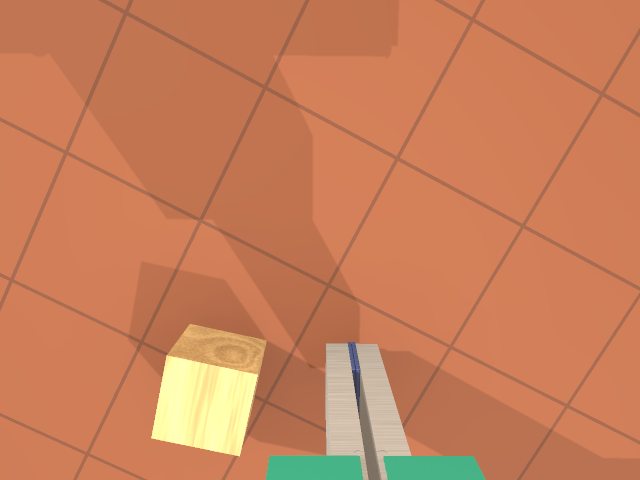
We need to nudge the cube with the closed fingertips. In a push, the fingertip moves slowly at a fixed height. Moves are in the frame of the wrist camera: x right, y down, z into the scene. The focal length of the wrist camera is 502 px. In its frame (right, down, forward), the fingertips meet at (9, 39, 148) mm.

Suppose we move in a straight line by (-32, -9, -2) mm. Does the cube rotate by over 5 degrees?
Yes

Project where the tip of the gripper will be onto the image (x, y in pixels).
(241, 343)

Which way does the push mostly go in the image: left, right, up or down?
left

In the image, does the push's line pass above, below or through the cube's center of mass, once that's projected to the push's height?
Above it

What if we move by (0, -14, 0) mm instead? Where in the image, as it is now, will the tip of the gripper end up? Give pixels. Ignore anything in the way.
(350, 325)

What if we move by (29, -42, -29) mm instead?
(481, 227)

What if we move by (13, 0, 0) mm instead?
(394, 372)
